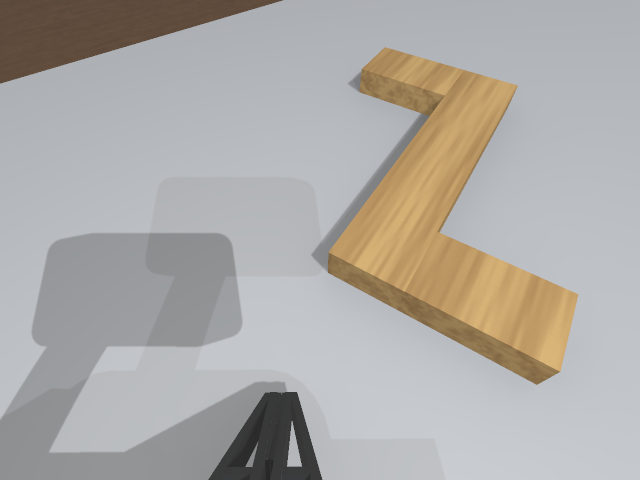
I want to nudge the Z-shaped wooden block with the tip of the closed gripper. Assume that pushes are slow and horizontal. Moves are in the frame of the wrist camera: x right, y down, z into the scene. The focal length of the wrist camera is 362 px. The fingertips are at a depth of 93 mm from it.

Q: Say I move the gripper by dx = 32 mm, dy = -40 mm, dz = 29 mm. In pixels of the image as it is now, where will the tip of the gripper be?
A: (384, 246)

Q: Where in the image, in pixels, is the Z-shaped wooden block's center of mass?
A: (437, 164)

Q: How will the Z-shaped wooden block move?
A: It slides along with almost no turn.

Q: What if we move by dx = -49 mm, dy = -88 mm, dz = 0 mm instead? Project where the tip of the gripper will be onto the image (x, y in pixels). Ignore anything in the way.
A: (92, 61)

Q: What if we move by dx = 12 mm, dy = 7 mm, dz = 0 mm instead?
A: (327, 429)

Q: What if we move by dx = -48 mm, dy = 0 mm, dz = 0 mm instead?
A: (95, 401)
